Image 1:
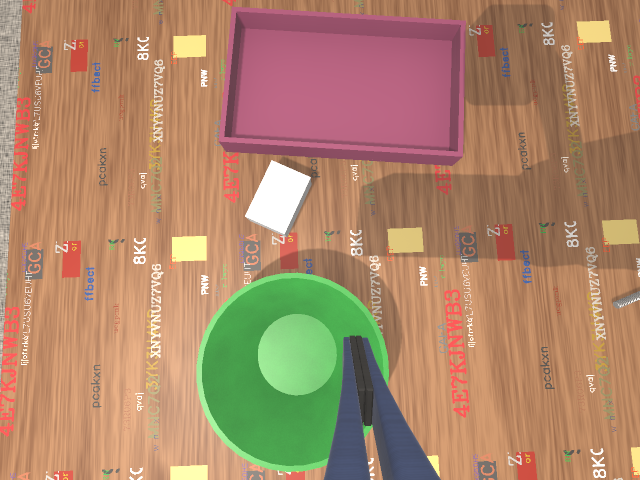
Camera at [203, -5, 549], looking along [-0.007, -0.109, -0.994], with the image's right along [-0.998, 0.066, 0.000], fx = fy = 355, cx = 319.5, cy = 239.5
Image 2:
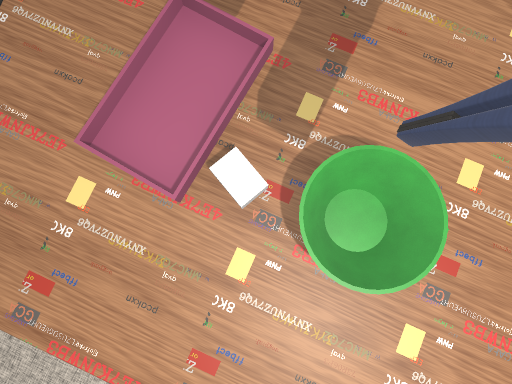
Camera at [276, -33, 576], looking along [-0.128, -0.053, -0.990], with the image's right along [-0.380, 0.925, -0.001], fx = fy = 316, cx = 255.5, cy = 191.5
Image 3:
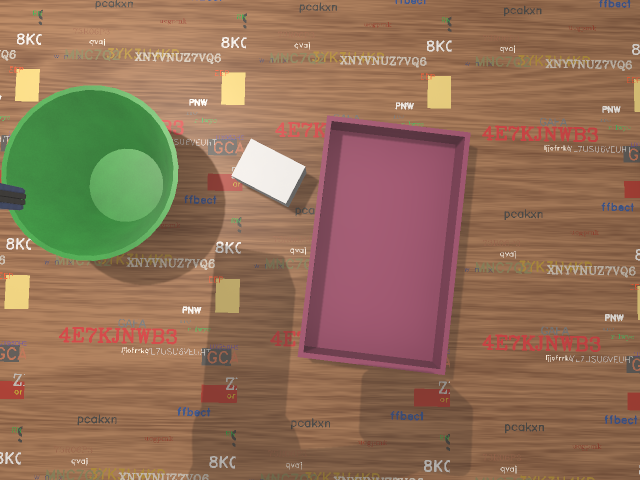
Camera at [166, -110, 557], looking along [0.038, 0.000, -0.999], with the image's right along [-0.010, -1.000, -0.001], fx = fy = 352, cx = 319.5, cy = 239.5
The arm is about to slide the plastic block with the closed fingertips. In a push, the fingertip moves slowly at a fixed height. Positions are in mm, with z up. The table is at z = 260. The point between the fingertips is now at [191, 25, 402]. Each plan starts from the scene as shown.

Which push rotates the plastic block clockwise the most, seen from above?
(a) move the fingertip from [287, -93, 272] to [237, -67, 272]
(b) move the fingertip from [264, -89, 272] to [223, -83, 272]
(b)

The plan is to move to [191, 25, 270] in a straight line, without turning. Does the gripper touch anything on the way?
Yes.

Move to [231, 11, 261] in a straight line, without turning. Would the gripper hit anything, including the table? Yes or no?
Yes
